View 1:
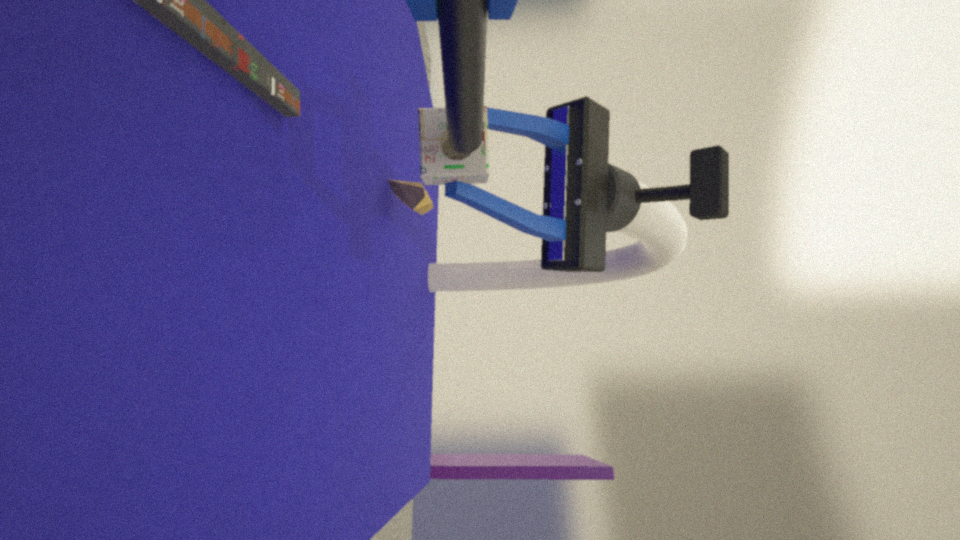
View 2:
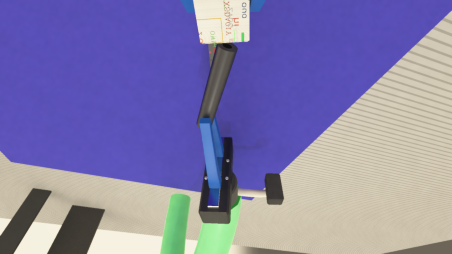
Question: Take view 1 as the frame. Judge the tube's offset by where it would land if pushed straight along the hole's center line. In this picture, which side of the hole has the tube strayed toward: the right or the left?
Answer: It has strayed toward the right.

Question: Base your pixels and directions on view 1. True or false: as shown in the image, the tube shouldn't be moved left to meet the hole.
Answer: False

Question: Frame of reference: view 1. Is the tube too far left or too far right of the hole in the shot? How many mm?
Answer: Right, 4.9 mm

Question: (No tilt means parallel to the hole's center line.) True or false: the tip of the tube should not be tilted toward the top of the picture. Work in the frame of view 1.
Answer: False

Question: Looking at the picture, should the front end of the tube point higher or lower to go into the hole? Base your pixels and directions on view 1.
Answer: higher

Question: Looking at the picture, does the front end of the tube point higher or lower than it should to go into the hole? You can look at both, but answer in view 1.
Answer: lower
